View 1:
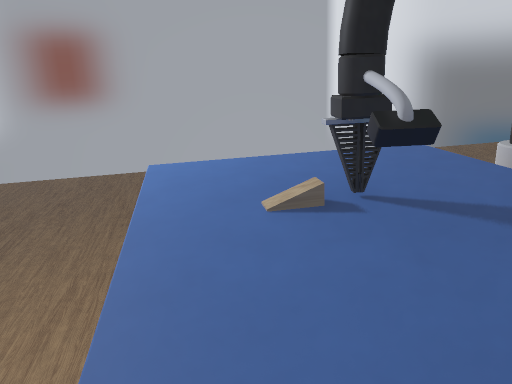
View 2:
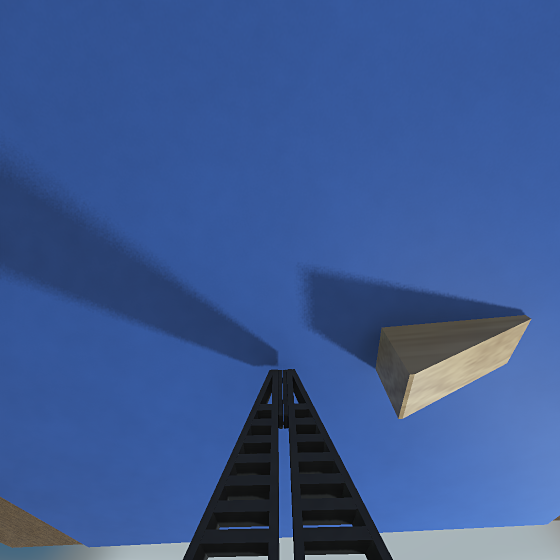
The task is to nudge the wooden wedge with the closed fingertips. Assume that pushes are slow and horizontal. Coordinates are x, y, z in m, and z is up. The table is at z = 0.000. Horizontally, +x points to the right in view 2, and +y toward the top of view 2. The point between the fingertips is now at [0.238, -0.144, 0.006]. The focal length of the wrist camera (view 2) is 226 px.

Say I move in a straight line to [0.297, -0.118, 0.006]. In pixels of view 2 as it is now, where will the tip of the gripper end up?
[401, 340]

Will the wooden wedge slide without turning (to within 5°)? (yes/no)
no
